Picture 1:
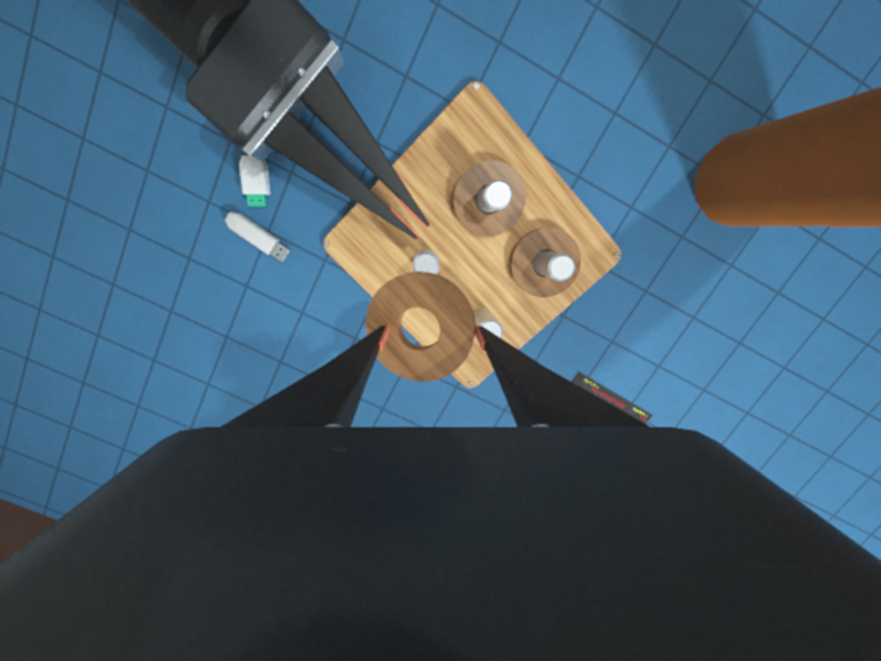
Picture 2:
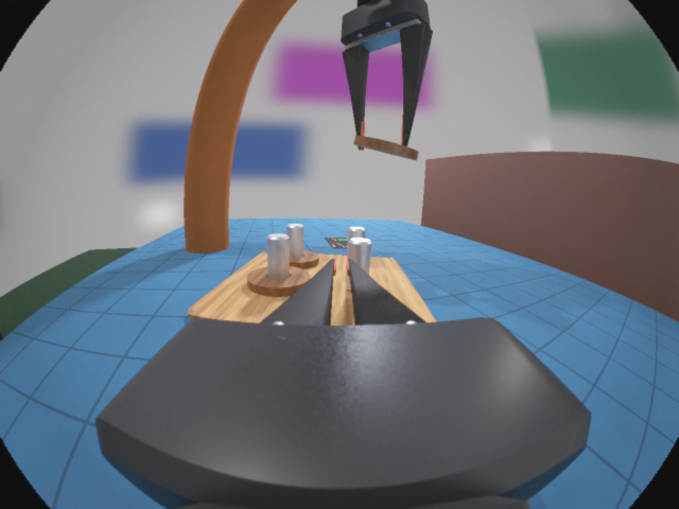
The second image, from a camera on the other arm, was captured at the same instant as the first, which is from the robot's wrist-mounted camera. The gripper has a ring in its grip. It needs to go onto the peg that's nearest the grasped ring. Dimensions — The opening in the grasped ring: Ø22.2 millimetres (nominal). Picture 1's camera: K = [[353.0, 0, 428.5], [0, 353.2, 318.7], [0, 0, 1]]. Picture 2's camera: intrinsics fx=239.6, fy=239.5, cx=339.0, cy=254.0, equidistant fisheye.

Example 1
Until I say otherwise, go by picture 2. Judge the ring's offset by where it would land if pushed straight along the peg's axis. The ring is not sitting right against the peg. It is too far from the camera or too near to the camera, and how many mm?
Too far from the camera, by 18 mm.
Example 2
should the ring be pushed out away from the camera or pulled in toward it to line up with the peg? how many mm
pulled in toward the camera, 18 mm
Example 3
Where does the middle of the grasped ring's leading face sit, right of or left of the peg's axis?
Right
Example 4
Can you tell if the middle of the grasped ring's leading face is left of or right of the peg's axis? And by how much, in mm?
Right, 16 mm
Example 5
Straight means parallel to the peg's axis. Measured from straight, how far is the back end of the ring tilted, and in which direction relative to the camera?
9°, toward the camera
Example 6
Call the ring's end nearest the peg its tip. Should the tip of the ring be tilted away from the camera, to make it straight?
No
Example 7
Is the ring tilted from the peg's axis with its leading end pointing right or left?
Left
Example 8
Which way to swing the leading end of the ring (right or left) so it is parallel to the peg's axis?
Right
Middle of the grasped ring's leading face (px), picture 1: (421, 325)
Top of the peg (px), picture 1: (426, 265)
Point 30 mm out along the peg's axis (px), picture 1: (425, 270)
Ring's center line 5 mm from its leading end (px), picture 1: (419, 327)
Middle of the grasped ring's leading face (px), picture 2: (385, 152)
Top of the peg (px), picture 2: (360, 239)
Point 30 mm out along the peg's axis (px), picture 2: (363, 202)
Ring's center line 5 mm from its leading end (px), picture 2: (386, 146)
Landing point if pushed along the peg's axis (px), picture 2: (379, 237)
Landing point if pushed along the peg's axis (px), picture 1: (423, 298)
